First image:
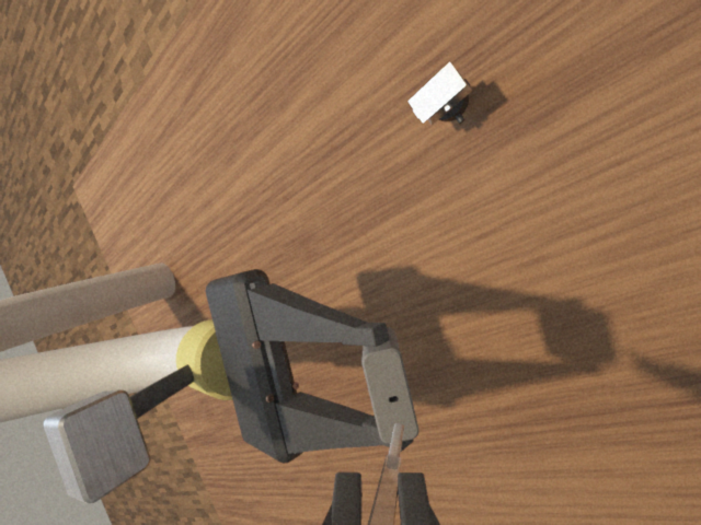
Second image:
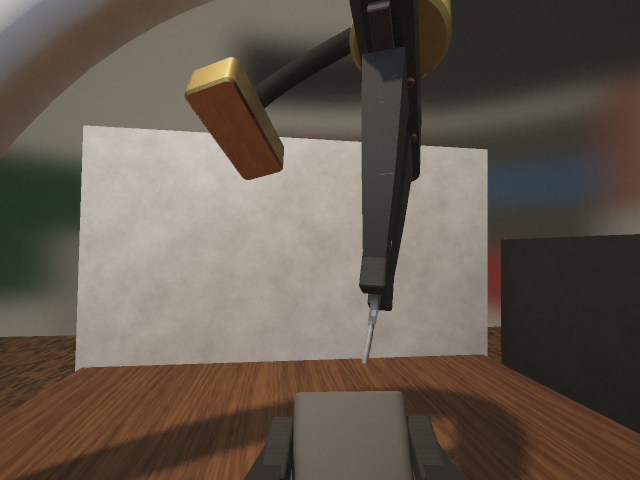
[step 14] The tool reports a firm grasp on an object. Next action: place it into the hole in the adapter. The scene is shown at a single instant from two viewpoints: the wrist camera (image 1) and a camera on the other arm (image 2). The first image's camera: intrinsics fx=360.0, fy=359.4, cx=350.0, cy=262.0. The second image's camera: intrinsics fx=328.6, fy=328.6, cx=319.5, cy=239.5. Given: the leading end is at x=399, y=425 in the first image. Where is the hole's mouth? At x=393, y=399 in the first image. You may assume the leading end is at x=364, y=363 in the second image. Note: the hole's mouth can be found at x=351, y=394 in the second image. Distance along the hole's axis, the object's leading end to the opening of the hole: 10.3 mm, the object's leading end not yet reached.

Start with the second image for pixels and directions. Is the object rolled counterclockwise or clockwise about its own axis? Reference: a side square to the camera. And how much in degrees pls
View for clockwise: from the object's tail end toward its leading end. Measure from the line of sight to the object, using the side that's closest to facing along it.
Unclear from this view: probably between 43° clockwise and 4° counterclockwise. I'd look again from closer, or from another side.
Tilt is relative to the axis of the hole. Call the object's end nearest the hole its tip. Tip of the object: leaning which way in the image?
Left
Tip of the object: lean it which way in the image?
Right
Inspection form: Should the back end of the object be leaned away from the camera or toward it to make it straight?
The back end should be leaned 16° away from the camera.
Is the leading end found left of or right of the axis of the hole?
right
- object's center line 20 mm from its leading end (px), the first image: x=390, y=473
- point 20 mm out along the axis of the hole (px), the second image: x=348, y=336
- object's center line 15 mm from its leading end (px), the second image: x=371, y=322
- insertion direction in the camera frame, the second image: [0.00, 0.86, -0.51]
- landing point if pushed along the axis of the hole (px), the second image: x=366, y=393
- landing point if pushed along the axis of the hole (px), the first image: x=397, y=412
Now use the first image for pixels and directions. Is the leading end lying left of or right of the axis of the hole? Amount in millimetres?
1 mm right
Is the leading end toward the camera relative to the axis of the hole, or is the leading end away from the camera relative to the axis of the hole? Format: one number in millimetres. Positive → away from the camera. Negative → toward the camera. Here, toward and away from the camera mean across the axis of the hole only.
5
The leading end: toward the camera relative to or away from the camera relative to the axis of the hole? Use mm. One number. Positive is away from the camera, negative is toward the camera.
5
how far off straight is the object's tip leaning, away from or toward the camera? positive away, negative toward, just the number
-16°
